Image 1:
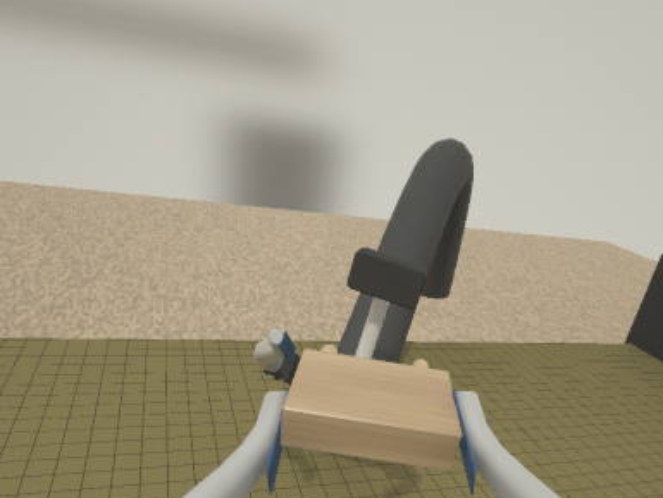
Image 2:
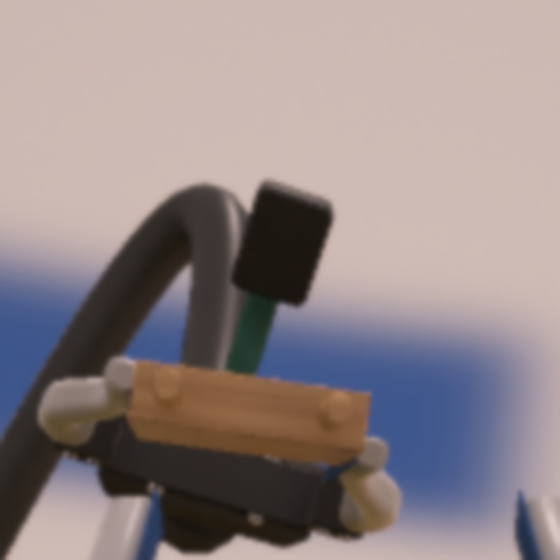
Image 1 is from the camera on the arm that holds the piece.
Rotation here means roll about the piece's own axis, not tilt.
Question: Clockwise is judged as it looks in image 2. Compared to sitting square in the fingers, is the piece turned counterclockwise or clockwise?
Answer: Counterclockwise

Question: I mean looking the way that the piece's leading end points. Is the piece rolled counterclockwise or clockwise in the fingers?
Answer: Clockwise

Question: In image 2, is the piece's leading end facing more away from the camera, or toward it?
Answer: Toward
